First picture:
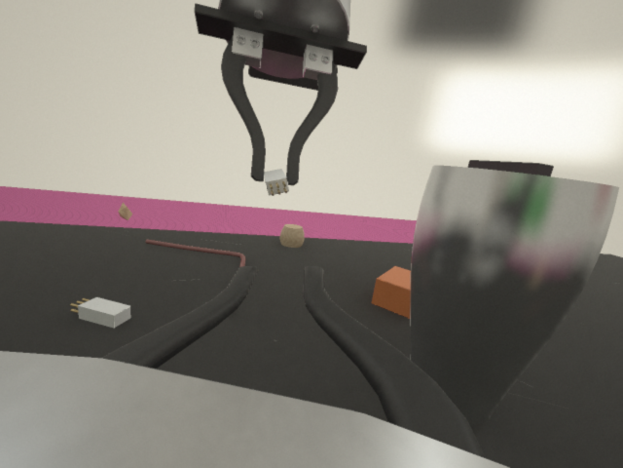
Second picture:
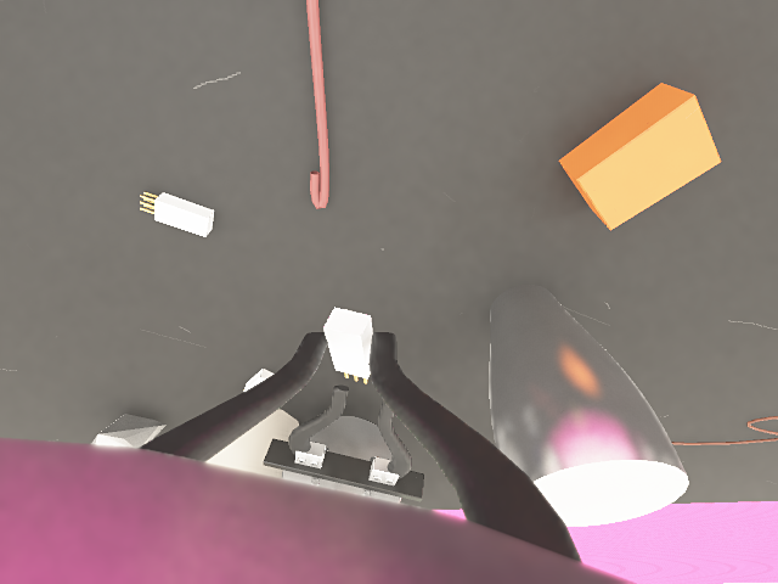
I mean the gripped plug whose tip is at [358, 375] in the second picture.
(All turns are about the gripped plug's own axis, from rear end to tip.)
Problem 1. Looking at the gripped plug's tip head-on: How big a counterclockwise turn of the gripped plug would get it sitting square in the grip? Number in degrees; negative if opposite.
-18
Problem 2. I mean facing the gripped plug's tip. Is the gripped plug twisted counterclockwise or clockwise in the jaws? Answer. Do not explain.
counterclockwise
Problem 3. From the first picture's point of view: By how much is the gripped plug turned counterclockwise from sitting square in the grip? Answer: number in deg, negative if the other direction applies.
18
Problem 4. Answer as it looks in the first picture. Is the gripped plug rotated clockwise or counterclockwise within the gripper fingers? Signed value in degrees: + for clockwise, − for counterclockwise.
-18
